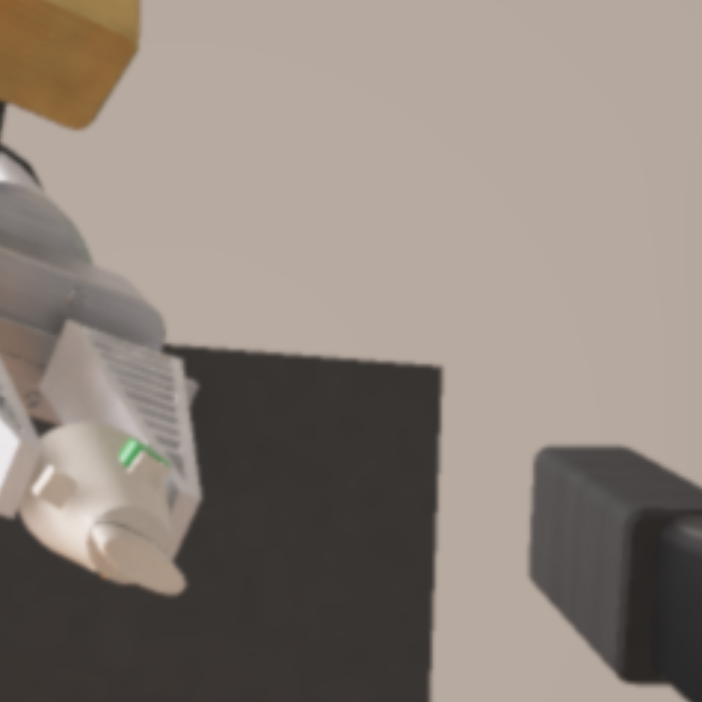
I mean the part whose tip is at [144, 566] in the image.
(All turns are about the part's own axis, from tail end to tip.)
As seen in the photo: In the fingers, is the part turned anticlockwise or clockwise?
Clockwise
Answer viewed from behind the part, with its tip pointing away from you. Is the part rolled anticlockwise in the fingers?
Yes
